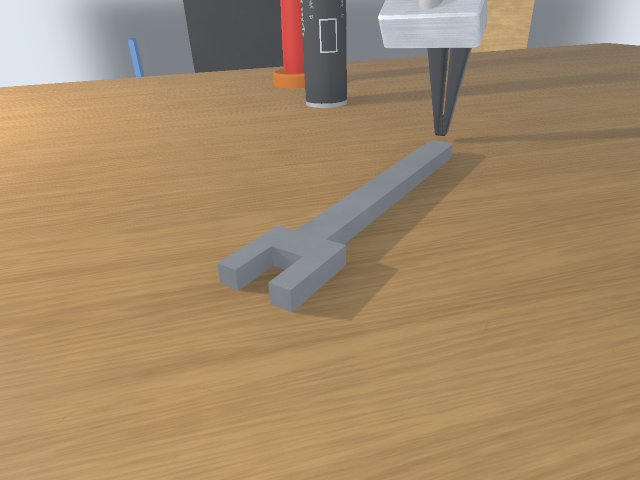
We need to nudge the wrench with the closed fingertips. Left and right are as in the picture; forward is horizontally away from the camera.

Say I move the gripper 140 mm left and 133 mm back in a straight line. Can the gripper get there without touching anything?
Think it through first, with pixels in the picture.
Path of the gripper's tip: (441, 134) to (272, 197)
Height above the table: 7 mm to 7 mm
Nothing is in the way.
Answer: Yes.
